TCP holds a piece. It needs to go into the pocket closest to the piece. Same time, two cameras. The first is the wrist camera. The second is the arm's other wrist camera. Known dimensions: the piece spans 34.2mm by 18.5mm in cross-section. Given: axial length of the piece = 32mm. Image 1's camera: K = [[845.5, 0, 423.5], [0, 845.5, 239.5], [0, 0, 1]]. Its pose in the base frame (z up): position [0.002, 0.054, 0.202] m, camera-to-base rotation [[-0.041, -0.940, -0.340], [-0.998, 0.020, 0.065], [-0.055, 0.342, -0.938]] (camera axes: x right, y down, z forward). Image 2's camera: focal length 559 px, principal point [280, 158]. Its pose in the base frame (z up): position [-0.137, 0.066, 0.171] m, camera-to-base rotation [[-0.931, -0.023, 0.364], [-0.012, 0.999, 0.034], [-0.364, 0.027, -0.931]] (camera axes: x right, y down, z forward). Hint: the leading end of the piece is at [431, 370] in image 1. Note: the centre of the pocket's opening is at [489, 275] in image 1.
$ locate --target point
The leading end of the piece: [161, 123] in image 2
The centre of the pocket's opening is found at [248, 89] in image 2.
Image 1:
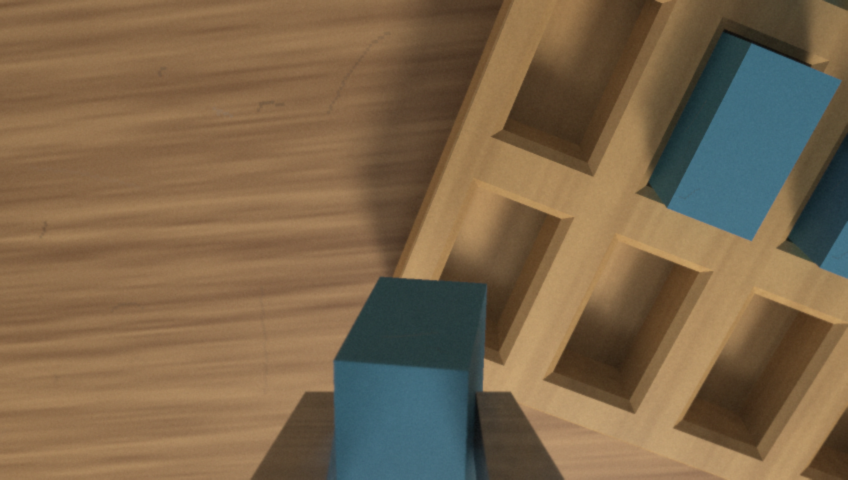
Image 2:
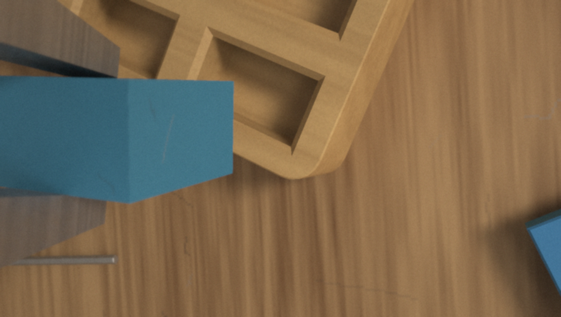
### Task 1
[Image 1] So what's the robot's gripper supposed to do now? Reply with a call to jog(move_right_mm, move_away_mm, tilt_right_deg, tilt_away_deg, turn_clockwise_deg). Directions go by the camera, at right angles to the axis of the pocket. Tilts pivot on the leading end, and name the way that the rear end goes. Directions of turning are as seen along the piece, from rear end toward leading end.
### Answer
jog(11.0, -0.5, 5, 2, 20)
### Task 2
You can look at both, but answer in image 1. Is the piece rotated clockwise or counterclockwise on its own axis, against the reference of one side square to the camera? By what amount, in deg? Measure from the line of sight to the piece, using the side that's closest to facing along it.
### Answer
Counterclockwise, 14 deg
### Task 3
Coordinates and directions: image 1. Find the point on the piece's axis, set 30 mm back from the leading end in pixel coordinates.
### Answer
[402, 465]
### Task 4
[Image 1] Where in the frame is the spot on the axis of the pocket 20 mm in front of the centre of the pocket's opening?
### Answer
[490, 313]
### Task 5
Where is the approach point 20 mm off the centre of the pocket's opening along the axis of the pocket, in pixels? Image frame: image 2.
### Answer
[214, 82]
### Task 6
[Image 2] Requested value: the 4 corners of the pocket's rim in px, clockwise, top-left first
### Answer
[209, 34], [316, 80], [288, 146], [185, 97]
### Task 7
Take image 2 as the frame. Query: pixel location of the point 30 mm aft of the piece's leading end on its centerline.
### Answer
[53, 134]
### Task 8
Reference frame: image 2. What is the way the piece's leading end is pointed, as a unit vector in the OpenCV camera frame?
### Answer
[0.39, -0.12, 0.91]
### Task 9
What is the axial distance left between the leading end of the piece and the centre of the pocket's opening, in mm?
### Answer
43 mm
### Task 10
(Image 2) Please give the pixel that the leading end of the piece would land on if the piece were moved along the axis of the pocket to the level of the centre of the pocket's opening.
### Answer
[247, 128]
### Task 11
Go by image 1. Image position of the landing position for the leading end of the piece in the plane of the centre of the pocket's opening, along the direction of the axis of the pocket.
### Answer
[440, 276]
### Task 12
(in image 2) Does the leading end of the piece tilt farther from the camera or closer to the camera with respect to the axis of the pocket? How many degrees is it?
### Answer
Closer, 1 deg
